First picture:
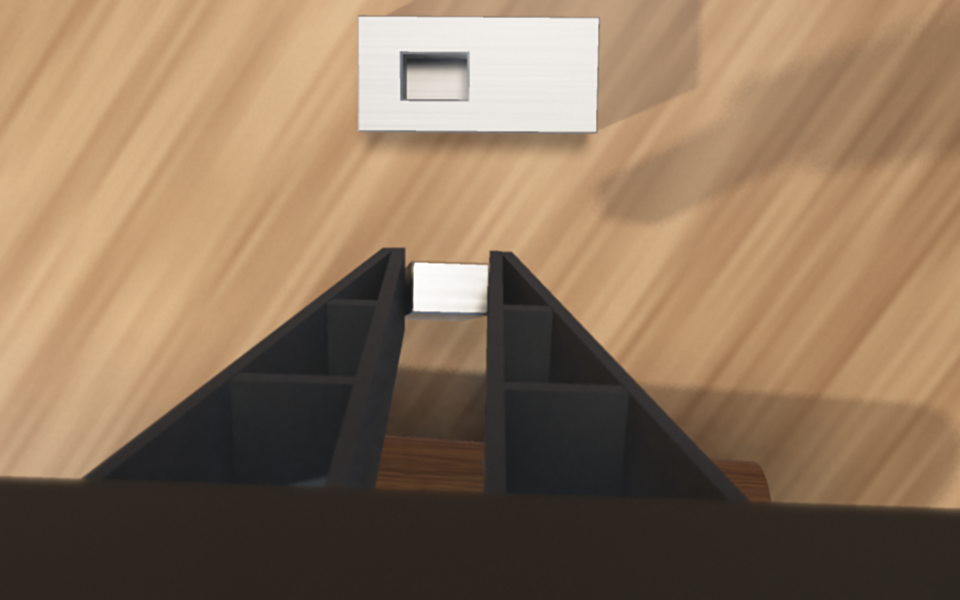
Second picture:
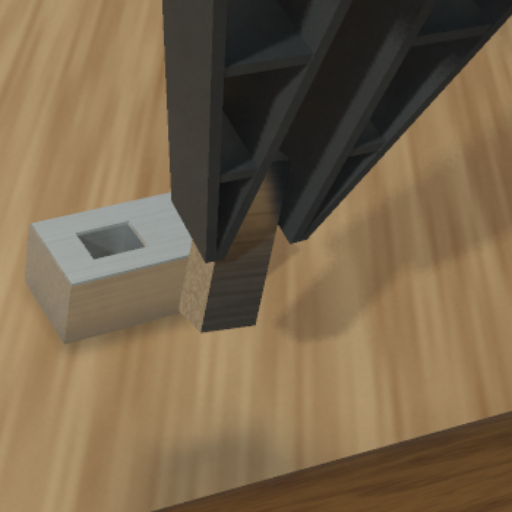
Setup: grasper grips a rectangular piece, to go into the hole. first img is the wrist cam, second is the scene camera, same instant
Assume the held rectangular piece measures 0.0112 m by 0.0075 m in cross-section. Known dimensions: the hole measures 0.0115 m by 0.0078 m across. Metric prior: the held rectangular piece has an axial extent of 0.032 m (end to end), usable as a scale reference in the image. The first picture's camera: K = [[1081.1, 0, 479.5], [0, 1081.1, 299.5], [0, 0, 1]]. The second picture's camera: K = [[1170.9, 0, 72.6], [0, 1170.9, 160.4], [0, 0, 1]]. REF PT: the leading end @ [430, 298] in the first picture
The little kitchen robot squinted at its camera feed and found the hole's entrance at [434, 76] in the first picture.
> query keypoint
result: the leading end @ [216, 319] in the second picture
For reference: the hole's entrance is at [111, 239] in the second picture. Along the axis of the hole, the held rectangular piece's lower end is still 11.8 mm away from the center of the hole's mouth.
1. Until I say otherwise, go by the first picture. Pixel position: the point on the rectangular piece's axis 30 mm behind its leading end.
[449, 288]
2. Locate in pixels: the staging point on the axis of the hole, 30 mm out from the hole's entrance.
[425, 64]
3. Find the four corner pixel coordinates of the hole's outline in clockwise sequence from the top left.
[402, 53], [467, 54], [467, 99], [402, 98]
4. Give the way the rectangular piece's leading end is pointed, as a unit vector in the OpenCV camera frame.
[-0.13, 0.05, 0.99]
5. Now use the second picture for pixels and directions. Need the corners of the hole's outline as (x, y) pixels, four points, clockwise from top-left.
[77, 234], [127, 222], [145, 245], [94, 257]
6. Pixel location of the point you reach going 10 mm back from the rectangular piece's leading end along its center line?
[226, 269]
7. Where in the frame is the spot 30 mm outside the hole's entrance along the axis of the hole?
[128, 116]
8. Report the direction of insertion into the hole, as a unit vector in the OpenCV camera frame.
[-0.09, 0.81, 0.58]
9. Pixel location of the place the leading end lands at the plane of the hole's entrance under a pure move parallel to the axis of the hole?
[206, 367]
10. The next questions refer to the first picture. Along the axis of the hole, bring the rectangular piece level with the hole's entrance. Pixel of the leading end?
[434, 289]
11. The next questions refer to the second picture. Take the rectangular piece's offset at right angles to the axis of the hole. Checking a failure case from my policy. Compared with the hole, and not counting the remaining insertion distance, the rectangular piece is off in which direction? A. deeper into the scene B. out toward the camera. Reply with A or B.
B
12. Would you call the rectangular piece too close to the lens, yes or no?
Yes
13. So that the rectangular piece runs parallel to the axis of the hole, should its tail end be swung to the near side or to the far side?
Near side
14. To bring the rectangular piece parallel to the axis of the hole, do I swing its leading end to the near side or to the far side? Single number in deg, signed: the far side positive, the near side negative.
13.6
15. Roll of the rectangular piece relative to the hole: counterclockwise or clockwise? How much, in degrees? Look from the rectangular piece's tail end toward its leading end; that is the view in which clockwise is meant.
Clockwise, 1.4°
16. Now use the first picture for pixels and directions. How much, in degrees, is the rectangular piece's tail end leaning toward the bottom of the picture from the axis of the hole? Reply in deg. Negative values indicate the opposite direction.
-10.8
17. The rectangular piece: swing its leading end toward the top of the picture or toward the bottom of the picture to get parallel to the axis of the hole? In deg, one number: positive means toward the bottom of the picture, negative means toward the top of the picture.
-10.8
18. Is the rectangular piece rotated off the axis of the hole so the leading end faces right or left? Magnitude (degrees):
Left, 8.1°
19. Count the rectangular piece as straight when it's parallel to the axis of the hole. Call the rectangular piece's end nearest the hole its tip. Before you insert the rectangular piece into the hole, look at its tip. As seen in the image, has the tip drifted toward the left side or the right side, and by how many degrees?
The left side, 8.1 degrees
